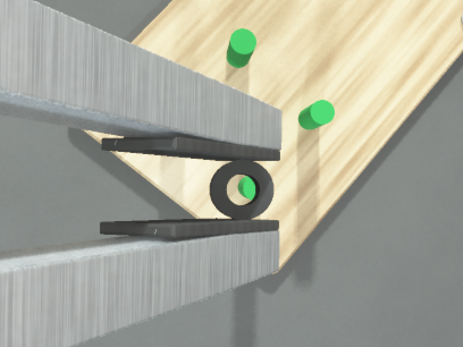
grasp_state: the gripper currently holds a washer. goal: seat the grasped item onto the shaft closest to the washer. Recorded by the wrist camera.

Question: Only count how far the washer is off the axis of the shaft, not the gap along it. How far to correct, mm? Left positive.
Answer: -5 mm

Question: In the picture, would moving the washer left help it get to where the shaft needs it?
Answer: No

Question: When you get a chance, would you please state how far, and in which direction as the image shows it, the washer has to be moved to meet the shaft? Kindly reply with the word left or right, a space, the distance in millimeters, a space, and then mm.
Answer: right 5 mm
